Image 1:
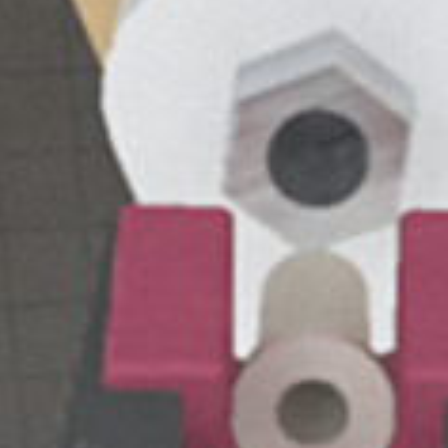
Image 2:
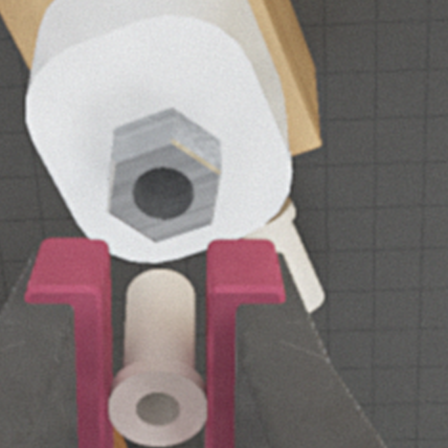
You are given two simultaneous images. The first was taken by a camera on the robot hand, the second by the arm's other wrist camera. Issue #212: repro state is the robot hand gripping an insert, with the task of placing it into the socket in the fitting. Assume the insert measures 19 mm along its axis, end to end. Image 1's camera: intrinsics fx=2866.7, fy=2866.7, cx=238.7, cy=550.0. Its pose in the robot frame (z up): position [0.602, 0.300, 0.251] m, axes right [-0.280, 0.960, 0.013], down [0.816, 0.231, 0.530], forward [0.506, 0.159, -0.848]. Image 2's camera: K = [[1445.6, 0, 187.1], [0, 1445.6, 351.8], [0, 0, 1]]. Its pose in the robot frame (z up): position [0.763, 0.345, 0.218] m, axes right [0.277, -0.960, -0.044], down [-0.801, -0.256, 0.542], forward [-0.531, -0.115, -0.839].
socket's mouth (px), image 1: (318, 159)
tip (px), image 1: (314, 300)
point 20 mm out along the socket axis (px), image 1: (316, 253)
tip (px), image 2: (160, 296)
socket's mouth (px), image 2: (163, 193)
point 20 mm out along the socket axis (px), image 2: (160, 289)
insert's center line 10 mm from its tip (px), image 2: (159, 354)
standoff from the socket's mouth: 23.9 mm
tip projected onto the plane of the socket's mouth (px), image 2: (163, 180)
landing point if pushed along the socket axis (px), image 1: (316, 183)

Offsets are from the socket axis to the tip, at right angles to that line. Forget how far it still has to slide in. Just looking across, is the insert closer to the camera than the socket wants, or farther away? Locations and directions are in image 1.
farther away

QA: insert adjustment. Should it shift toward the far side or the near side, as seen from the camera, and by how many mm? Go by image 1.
Near side, 1.9 mm
